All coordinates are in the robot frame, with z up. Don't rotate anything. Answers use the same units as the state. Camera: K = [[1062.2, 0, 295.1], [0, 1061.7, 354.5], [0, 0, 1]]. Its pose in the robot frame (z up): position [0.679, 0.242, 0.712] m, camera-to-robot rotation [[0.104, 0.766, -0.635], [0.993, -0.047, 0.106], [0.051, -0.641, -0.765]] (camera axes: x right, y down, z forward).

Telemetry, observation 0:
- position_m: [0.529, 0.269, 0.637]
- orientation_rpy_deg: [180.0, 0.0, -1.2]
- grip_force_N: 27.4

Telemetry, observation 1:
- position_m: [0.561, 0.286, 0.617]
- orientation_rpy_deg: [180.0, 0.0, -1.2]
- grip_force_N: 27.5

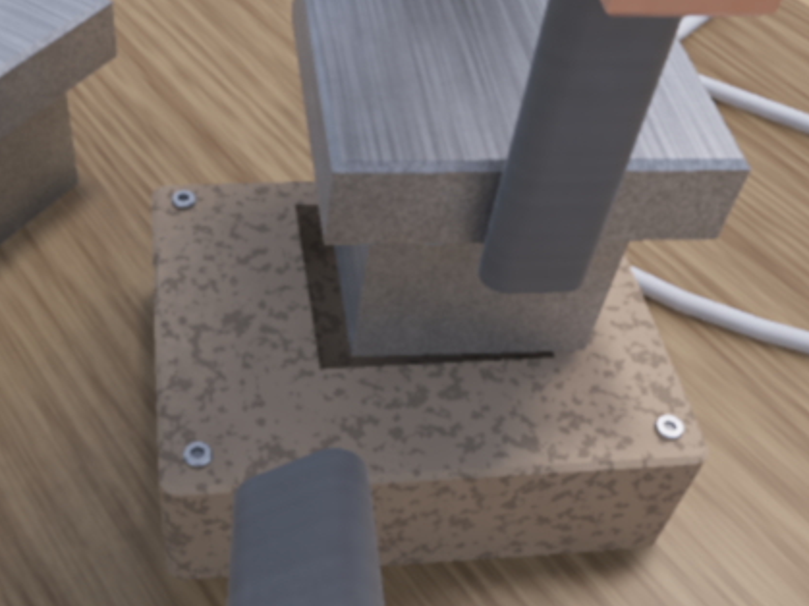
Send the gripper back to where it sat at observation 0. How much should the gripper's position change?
[-0.032, -0.017, 0.020]
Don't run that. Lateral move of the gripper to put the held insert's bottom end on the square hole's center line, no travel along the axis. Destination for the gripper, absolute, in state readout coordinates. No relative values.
[0.561, 0.281, 0.617]
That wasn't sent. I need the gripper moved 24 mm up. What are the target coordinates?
[0.561, 0.286, 0.641]
